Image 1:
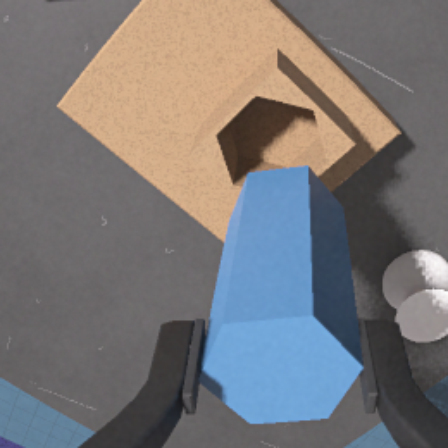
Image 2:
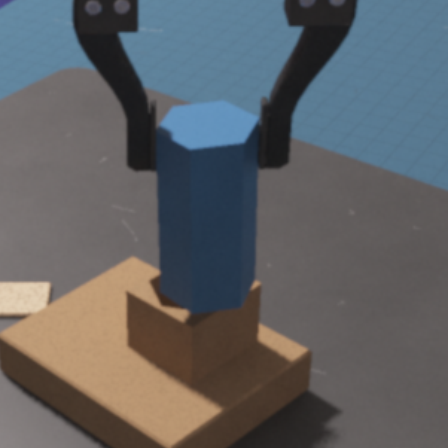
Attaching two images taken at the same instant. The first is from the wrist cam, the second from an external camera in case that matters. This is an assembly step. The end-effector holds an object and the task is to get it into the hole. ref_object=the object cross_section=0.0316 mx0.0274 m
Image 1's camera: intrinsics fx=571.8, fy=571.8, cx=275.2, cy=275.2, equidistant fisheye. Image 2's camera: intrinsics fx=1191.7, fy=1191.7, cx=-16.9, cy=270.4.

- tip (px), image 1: (285, 214)
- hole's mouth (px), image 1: (271, 148)
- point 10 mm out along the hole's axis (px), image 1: (271, 162)
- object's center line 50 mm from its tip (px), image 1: (280, 336)
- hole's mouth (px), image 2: (193, 286)
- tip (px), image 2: (207, 286)
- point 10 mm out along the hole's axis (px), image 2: (193, 263)
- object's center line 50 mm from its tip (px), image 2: (207, 155)
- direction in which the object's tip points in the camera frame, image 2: [0.11, 0.81, 0.57]
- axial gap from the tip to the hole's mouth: 10.7 mm
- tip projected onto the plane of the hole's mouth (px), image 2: (207, 312)
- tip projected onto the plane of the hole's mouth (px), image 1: (285, 196)
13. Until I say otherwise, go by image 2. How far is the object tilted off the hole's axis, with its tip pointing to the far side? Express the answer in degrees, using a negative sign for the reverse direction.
+1
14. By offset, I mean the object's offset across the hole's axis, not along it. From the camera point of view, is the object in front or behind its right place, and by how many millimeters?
In front, 14.7 mm
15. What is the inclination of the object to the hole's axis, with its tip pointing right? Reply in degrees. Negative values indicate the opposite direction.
+1
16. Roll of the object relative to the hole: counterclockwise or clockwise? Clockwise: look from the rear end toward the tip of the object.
counterclockwise
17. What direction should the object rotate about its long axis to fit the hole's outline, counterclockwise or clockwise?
clockwise
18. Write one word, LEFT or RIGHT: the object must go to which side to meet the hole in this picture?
LEFT
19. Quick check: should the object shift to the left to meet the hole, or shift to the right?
It should shift to the left.
